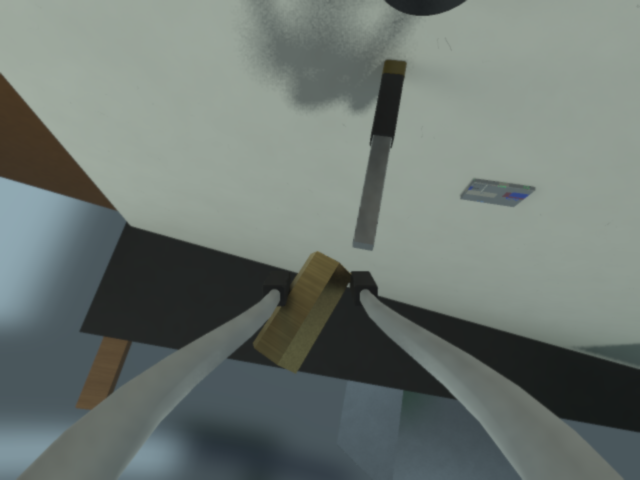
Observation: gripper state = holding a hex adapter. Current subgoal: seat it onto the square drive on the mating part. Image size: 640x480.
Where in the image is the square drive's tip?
(362,246)

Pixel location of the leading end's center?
(331,264)

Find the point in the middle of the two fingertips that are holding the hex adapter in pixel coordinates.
(319,280)

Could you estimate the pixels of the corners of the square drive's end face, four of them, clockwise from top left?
(352,241), (374,245), (372,251), (352,247)

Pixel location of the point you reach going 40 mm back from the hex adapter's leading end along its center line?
(274,357)

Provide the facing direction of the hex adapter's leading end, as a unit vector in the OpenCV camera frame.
[0.52, -0.81, 0.27]

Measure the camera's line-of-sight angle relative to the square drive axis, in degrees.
73°

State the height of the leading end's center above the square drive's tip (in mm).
14.5 mm

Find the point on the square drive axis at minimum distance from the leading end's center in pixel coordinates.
(357,277)

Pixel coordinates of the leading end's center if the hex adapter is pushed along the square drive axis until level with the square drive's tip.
(338,229)

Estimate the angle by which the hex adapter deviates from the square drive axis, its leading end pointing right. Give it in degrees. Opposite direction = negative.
+19

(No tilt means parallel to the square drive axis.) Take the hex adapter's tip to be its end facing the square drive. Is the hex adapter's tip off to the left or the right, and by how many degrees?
The right, 19°

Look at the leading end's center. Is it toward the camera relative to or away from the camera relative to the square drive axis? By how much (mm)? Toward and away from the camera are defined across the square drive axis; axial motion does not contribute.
toward, 15.9 mm

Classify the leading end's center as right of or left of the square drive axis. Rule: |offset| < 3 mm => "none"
left

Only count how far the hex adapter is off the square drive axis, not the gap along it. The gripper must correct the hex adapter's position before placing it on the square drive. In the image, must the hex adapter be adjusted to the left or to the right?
To the right
